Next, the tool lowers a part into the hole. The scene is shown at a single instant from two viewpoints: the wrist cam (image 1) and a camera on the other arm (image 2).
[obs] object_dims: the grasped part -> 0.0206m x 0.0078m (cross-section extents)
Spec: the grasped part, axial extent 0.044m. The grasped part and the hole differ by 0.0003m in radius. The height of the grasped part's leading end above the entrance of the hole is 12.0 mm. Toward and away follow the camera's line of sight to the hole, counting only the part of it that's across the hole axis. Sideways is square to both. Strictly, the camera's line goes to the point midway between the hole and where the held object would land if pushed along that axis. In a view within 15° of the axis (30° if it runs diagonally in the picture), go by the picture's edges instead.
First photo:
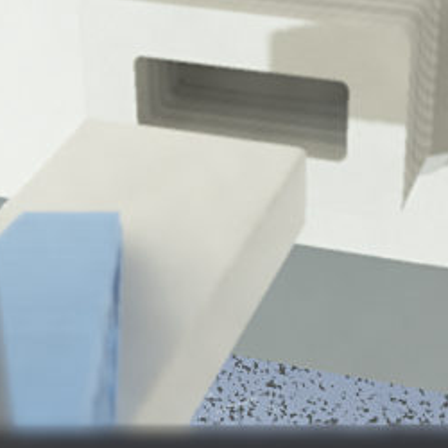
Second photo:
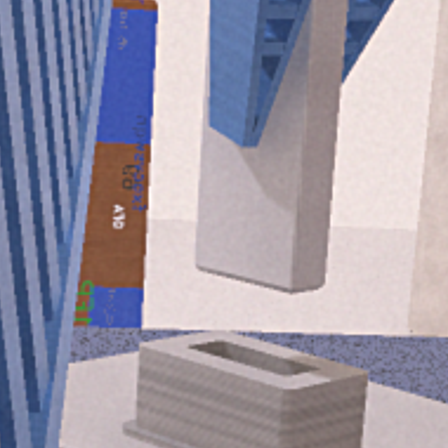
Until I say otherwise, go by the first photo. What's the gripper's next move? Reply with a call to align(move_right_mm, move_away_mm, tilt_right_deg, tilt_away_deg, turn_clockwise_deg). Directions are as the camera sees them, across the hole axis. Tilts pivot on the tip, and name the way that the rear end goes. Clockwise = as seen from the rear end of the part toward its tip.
align(-0.1, 0.0, 0, 0, 0)
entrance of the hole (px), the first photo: (239, 108)
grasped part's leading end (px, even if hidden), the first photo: (197, 167)
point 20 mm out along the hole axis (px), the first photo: (164, 210)
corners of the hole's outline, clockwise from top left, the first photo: (132, 54), (349, 81), (347, 163), (137, 133)
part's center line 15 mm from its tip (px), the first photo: (133, 252)
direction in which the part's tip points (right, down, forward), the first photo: [0.32, -0.54, 0.78]
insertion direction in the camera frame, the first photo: [0.32, -0.54, 0.78]
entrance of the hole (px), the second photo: (252, 357)
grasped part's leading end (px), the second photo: (258, 280)
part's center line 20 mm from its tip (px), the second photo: (267, 146)
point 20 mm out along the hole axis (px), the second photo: (261, 227)
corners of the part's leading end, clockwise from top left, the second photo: (198, 271), (226, 267), (319, 290), (291, 294)
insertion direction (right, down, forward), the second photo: [-0.08, 0.94, 0.33]
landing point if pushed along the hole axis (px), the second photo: (252, 357)
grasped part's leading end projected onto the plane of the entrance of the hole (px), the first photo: (240, 109)
